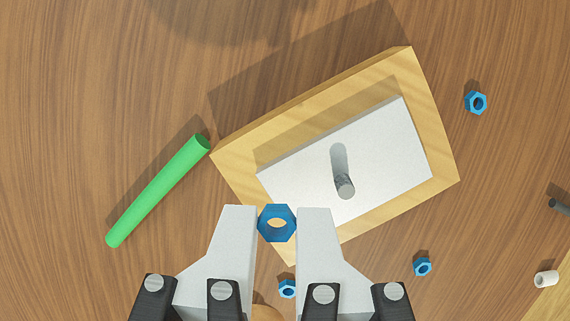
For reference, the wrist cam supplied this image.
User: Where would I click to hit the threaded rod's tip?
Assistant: (346, 192)
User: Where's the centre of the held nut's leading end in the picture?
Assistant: (277, 218)
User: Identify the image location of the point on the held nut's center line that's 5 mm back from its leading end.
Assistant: (276, 227)
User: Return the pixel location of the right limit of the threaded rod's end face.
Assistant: (355, 190)
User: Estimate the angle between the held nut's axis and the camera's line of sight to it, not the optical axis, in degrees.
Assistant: 31 deg
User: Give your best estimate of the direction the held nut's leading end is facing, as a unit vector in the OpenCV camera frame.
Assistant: [-0.02, -0.35, 0.94]
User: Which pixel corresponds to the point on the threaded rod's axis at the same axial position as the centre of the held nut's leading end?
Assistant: (354, 212)
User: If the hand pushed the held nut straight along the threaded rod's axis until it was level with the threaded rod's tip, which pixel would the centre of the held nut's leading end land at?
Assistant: (278, 196)
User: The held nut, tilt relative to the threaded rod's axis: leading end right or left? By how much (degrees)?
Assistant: 0 deg
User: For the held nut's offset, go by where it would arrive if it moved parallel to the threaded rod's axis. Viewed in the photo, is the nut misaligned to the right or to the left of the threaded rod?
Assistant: Left
